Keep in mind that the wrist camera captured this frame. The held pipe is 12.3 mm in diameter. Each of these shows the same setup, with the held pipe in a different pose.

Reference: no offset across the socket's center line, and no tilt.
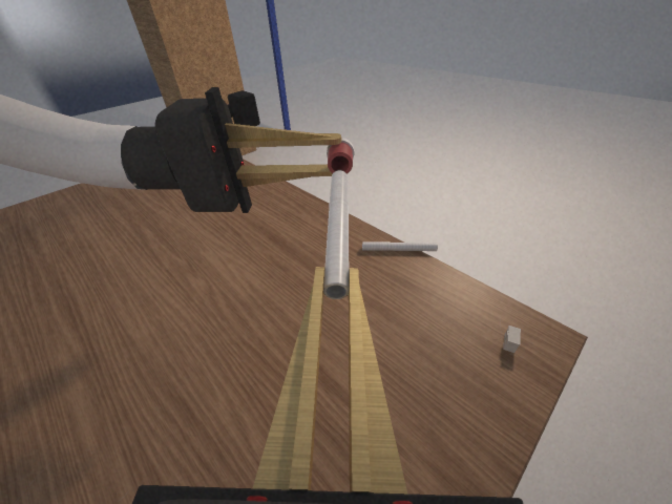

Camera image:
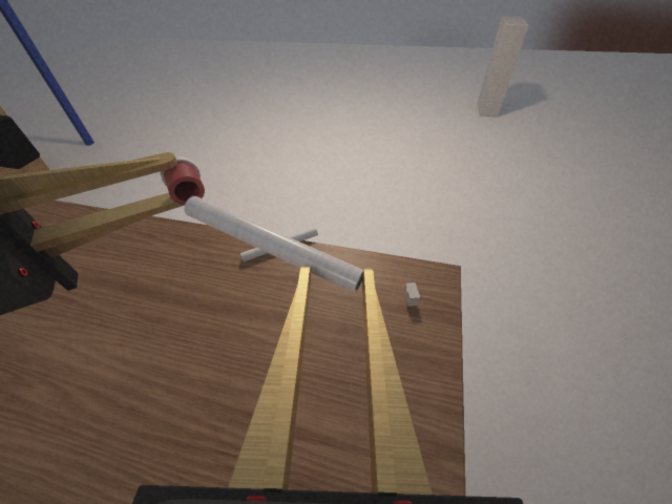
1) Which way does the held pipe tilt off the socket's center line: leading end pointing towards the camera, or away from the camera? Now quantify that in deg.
Towards, 5 degrees
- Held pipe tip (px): (192,206)
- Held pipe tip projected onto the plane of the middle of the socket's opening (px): (188,194)
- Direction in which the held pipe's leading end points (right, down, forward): [-0.89, -0.39, 0.26]

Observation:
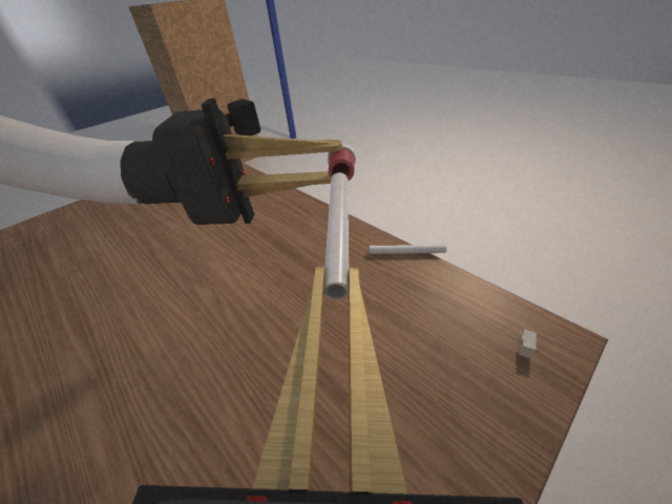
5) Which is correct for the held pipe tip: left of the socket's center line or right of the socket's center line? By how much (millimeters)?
Left, 1.2 mm
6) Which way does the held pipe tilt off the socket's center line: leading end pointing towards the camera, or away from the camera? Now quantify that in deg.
Away, 1 degree
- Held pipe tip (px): (339,180)
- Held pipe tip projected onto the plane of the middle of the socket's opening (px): (339,172)
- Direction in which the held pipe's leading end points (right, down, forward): [0.02, -0.66, 0.75]

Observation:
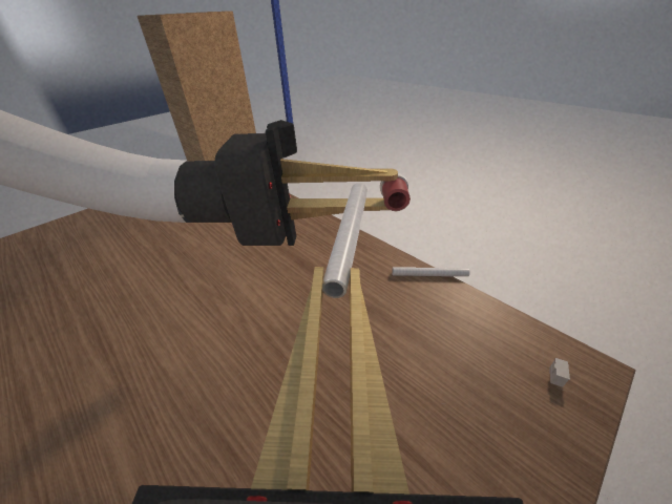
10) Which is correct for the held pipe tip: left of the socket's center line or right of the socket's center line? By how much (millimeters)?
Left, 27.0 mm
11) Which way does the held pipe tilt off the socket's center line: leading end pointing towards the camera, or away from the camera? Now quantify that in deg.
Away, 5 degrees
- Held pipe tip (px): (359,190)
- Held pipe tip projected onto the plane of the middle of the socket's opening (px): (359,188)
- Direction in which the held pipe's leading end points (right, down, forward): [0.17, -0.59, 0.79]

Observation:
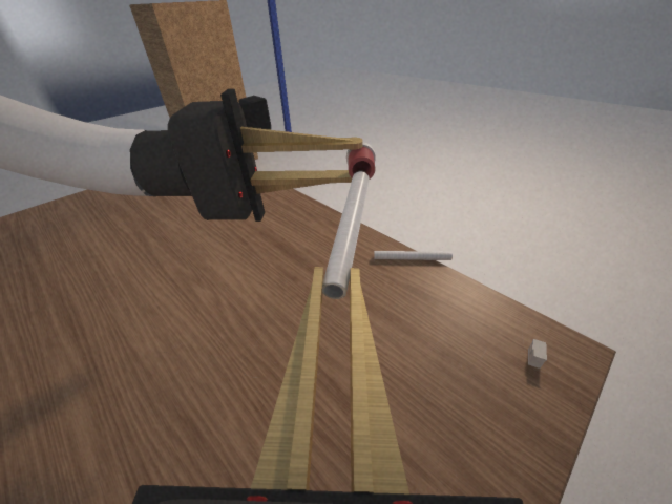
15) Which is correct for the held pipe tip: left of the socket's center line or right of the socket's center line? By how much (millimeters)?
Left, 1.3 mm
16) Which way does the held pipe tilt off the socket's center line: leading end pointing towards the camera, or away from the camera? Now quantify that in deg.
0 degrees
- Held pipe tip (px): (360,179)
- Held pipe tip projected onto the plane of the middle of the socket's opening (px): (360,174)
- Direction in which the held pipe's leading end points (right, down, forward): [0.18, -0.66, 0.73]

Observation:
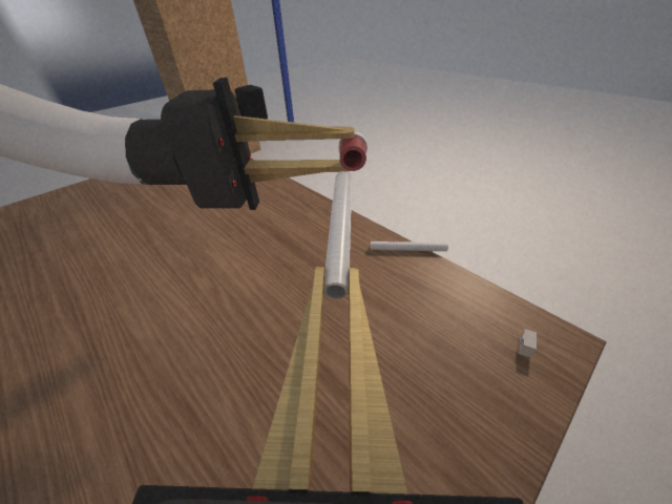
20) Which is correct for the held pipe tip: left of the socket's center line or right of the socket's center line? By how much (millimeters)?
Left, 6.8 mm
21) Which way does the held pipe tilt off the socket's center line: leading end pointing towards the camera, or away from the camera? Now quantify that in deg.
0 degrees
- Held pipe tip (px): (343,178)
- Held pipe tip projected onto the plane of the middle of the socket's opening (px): (343,169)
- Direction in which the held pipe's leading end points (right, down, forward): [0.05, -0.67, 0.74]

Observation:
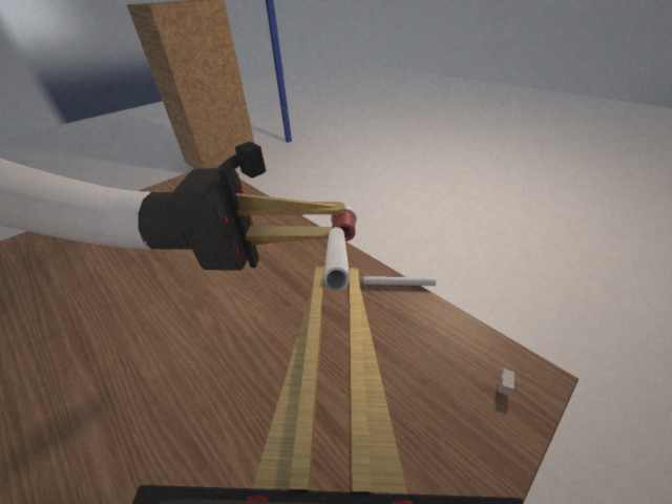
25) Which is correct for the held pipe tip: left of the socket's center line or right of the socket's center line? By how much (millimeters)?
Left, 5.7 mm
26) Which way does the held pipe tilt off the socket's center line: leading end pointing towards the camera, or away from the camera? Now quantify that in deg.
Away, 28 degrees
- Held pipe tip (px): (336,234)
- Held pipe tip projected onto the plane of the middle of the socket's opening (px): (336,227)
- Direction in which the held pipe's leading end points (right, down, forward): [0.00, -0.25, 0.97]

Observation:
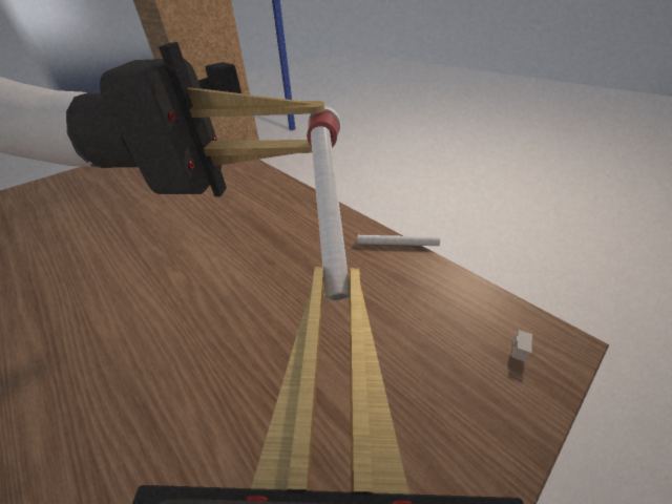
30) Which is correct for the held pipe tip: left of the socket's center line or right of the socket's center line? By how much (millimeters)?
Left, 1.3 mm
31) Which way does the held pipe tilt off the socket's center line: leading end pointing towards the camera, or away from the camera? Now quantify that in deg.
Towards, 20 degrees
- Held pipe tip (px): (320,134)
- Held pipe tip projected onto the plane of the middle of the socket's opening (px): (321,130)
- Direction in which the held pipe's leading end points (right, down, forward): [-0.10, -0.90, 0.43]
